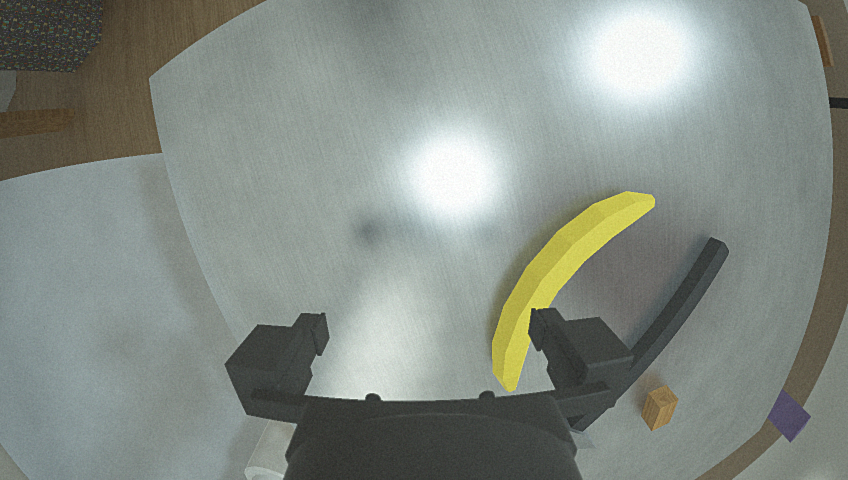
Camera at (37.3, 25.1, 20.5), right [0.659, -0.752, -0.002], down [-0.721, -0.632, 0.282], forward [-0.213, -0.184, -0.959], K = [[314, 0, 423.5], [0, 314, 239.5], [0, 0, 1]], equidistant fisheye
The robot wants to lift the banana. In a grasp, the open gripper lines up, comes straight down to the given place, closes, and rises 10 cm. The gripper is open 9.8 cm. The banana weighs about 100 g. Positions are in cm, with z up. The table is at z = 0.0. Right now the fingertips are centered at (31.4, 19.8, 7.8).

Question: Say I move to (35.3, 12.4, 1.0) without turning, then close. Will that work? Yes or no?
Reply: Yes
